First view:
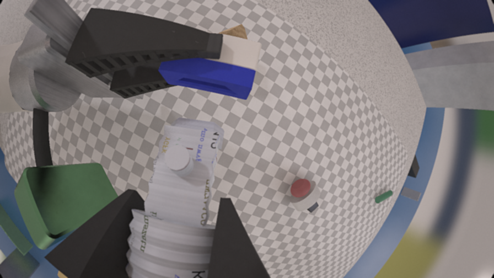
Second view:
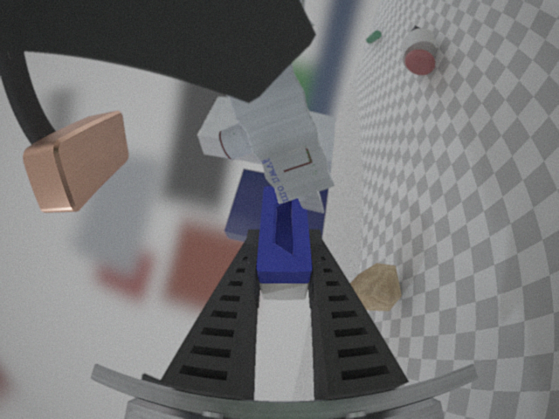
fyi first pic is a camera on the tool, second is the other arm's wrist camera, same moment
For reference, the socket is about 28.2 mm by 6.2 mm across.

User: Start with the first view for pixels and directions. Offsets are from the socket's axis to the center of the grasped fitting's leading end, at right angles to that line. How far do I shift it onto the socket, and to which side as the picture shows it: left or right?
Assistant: 1 mm to the left
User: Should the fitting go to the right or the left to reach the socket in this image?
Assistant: The left
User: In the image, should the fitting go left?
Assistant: Yes
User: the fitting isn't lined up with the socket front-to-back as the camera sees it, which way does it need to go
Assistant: forward, toward the camera
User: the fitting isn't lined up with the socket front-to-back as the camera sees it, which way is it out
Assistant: back, away from the camera
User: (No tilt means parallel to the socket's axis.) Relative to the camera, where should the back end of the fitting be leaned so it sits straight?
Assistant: Away from the camera
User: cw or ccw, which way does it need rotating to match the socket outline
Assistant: cw
